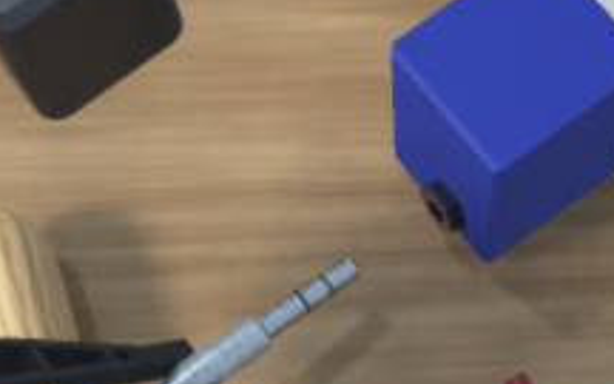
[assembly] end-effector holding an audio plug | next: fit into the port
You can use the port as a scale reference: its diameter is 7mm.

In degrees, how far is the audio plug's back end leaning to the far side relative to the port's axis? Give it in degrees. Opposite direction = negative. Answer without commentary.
-8

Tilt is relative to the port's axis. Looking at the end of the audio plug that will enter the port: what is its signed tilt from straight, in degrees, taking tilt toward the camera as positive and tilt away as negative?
-8°

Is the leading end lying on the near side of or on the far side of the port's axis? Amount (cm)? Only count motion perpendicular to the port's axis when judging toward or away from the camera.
Unclear from this view: somewhere between 0.60 cm to the near side and 0.50 cm to the far side. A closer look or another angle would help.
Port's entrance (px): [436, 212]
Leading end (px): [354, 265]
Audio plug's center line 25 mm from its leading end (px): [275, 320]
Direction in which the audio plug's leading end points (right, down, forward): [0.76, -0.59, 0.26]
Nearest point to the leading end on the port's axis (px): [355, 270]
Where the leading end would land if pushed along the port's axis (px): [435, 206]
